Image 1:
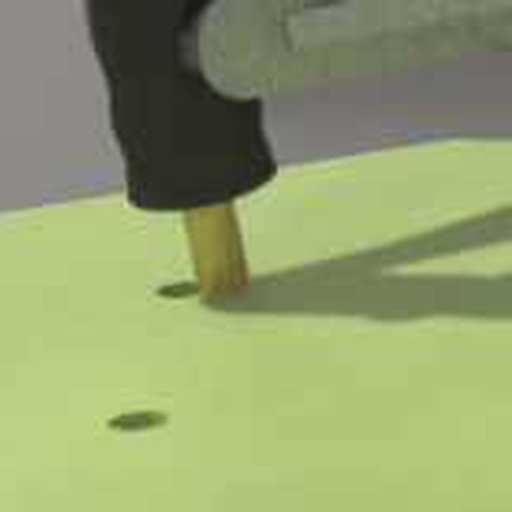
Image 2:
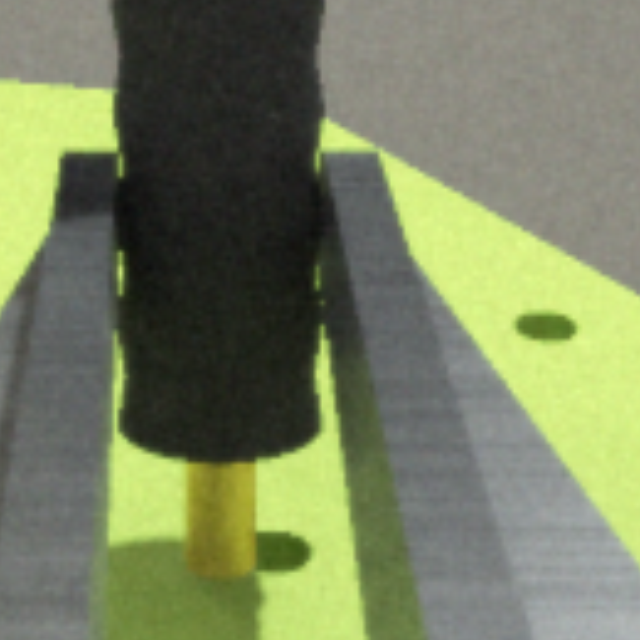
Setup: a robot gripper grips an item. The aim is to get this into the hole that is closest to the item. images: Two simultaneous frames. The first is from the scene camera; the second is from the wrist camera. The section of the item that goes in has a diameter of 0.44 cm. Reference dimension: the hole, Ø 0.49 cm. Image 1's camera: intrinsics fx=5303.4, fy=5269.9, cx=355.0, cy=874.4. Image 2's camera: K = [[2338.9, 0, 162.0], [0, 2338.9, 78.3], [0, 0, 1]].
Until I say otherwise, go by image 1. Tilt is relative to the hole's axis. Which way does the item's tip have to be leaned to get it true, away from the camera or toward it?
Toward

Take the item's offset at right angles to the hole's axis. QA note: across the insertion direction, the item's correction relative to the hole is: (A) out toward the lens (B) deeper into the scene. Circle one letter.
B

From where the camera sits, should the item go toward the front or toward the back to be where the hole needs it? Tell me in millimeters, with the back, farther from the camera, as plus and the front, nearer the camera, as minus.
+2.0 mm

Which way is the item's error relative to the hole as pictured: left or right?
Right

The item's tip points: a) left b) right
b

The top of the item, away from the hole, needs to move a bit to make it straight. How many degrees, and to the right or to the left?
7° to the right
